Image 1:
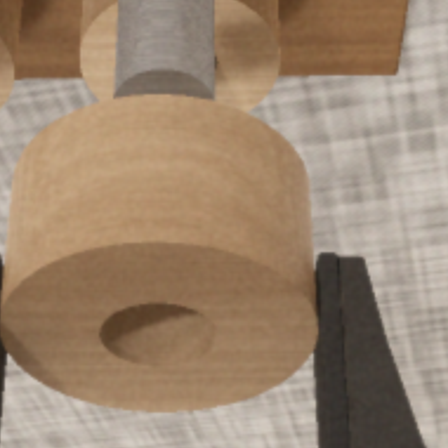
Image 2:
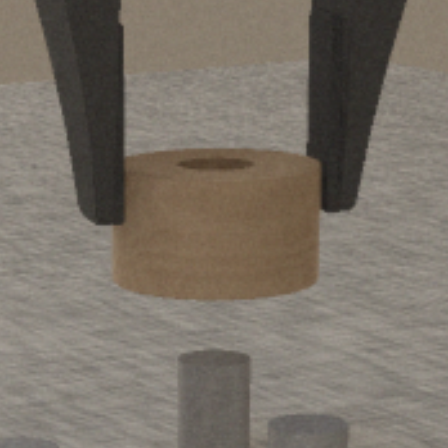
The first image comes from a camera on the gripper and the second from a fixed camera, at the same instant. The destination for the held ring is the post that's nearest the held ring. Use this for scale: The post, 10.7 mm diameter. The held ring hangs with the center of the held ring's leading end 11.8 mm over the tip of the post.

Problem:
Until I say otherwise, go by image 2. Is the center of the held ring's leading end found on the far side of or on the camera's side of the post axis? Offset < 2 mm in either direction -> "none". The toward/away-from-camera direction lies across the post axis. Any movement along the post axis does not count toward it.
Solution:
none
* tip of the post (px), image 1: (164, 104)
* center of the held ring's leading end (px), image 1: (161, 194)
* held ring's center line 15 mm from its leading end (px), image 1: (159, 318)
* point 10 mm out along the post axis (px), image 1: (162, 179)
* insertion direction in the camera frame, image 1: [0.00, -0.85, 0.52]
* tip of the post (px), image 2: (214, 358)
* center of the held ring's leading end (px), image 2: (214, 279)
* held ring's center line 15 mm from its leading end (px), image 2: (215, 177)
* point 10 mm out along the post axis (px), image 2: (214, 291)
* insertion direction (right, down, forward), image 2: [0.02, 0.95, 0.31]
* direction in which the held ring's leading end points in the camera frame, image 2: [0.02, 0.95, 0.31]
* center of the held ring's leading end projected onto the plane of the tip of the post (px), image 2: (214, 358)
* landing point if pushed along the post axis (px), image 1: (163, 106)
